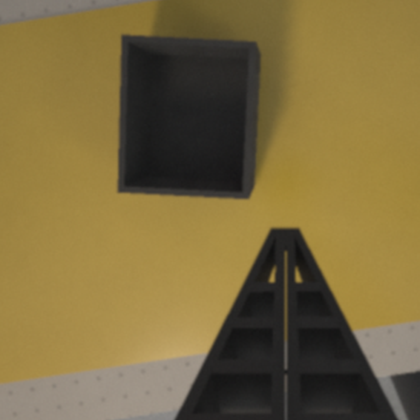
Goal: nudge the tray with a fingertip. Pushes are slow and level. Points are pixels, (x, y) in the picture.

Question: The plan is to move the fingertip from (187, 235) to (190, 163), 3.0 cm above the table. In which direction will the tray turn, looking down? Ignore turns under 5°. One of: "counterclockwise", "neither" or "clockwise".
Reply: neither
